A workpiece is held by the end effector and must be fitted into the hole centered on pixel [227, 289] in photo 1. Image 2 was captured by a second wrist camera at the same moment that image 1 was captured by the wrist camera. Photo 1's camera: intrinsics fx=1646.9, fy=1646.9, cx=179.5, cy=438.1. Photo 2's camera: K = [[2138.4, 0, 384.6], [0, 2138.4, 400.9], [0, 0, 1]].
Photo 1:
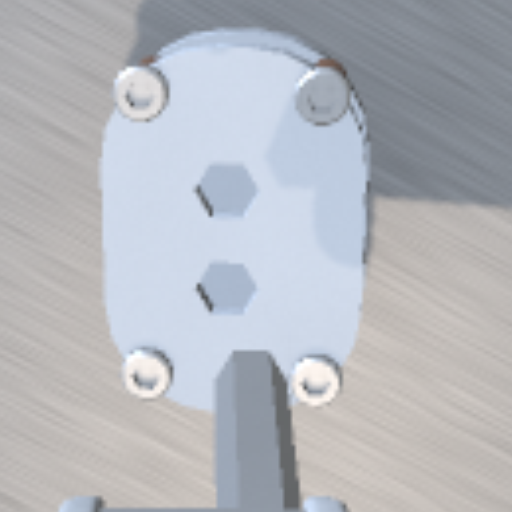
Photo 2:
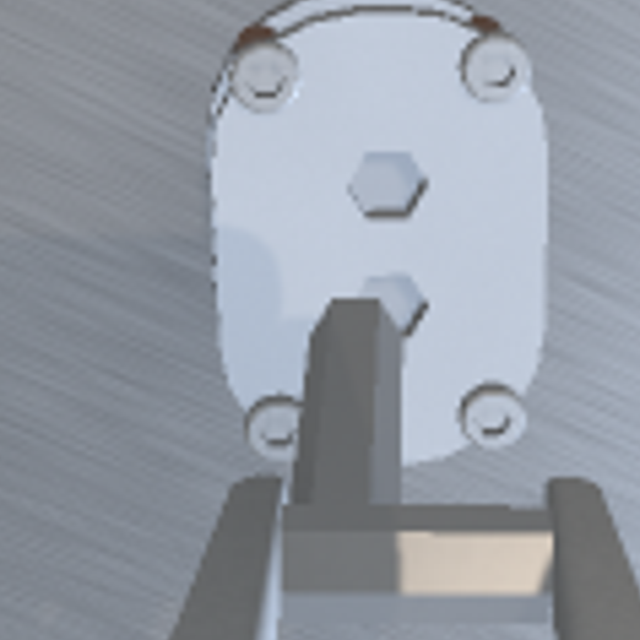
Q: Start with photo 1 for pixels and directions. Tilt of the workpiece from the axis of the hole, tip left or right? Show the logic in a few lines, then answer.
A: Tip at (250, 379)
30 mm back along its center line: (258, 501)
If it were straight, that would be at (220, 500)
The difference has a component of 37.0 px right
At about 10.79 px/mm, that's 37.0 / 10.79 = 3.4 mm
Its back end leans asin(3.4 / 30) = 7° that way, so its tip points left
So: left

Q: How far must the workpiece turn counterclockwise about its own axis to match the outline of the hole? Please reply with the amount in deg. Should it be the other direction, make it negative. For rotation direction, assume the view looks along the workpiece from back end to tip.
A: 1

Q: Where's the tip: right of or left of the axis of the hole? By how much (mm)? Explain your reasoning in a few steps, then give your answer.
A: Tip at (250, 379), hole at (227, 289)
Gap along the axis ≈ 33.8 mm
Pushed straight in, it lands at (275, 279)
Its miss has a component of 43.8 px right
Scale that way ≈ 7.8 px/mm
Offset = 43.8 / 7.8 = 5.6 mm
So: 5.6 mm right

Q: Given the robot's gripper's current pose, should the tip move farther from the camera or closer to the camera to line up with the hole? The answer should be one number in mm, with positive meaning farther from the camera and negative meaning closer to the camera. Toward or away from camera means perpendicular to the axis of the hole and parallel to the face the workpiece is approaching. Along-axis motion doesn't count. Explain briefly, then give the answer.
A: Photo 1: tip at (250, 379), hole at (227, 289)
Photo 2: tip at (356, 334), hole at (387, 186)
Let g be the gap along the axis, d the offset away from photo 1's camera, and s the offset to the right in photo 1
s ≈ 5.6 mm
In photo 1 it looks 8.5 mm out along the axis: 0.34 g + 0.94 d - 0.04 s = 8.5
In photo 2 it looks 11.0 mm out along the axis: 0.34 g - 0.8 d - 0.49 s = 11.0
Solving: g = 33.6 mm, d = -2.9 mm
So: 2.9
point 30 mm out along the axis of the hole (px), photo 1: (198, 376)
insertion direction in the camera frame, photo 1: [0.13, -0.41, 0.90]
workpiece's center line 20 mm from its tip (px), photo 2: (349, 435)
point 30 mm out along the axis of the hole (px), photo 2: (423, 297)
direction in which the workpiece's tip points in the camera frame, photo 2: [0.01, -0.41, 0.91]
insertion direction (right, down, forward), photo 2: [-0.10, -0.41, 0.91]
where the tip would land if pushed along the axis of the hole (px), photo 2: (325, 202)

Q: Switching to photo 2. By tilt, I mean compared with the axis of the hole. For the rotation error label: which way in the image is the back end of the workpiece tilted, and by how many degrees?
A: Left, 7°

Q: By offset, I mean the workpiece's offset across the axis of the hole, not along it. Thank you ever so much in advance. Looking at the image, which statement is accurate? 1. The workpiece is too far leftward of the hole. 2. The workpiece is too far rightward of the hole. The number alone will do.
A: 1

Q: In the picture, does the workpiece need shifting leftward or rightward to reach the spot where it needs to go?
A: It needs shifting rightward.

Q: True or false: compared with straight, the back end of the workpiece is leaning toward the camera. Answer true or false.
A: true

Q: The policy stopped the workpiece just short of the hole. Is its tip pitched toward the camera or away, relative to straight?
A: Its tip is pitched away from the camera.
